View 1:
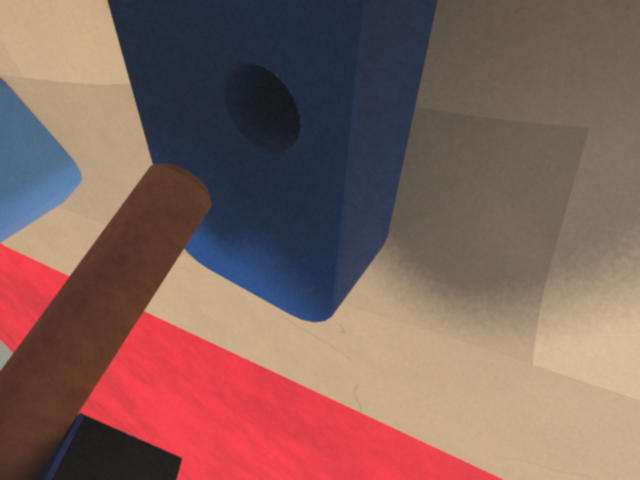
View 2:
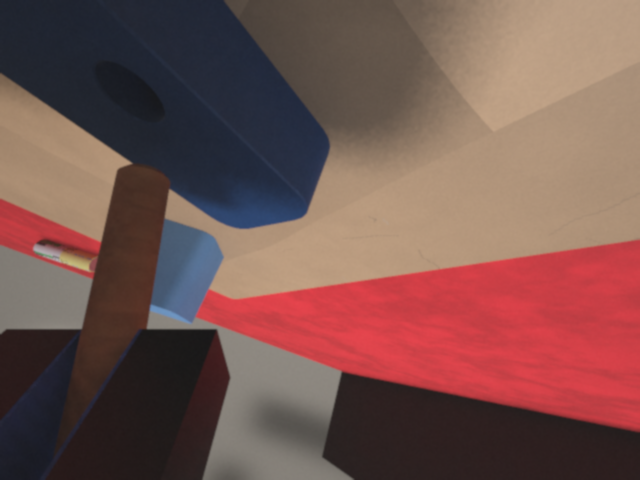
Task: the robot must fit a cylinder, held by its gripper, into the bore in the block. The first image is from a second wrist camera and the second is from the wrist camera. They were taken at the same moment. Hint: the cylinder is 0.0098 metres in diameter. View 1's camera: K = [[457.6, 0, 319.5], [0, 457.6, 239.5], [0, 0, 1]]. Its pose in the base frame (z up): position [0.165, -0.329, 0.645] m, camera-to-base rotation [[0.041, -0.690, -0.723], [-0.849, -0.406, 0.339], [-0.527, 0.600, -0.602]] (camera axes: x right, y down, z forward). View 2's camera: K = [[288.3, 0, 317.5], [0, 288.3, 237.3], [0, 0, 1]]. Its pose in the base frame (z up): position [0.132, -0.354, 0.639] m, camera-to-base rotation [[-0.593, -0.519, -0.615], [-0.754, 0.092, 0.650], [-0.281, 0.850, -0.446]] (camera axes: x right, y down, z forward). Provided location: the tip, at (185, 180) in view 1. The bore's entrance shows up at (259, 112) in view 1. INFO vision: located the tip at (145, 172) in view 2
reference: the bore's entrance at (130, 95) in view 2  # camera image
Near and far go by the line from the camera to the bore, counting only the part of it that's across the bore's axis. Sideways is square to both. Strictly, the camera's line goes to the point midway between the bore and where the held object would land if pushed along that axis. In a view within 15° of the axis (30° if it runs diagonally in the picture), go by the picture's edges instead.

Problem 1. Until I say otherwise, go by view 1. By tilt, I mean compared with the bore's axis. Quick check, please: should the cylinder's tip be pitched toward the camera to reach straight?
No

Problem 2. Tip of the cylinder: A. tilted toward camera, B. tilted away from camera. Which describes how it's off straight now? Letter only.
A

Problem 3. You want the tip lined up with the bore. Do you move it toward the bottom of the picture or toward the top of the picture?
up

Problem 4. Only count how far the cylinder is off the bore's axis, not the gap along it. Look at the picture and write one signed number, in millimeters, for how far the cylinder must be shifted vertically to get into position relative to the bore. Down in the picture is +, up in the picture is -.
-1 mm

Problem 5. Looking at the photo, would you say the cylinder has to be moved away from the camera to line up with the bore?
No

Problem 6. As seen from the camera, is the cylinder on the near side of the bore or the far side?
far

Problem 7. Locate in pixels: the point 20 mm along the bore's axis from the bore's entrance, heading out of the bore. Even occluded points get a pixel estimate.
(142, 195)

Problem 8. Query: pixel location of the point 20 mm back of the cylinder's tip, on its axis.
(101, 303)

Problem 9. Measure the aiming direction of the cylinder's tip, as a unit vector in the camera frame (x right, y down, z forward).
[0.43, -0.83, 0.37]

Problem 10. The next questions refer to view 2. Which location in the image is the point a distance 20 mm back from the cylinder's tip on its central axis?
(128, 264)

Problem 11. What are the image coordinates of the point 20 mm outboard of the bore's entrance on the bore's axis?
(56, 177)

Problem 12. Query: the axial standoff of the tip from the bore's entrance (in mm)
7 mm

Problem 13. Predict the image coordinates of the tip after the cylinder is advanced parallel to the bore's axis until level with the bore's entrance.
(163, 148)

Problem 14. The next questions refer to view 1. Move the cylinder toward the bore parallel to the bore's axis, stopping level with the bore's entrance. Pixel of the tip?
(219, 155)
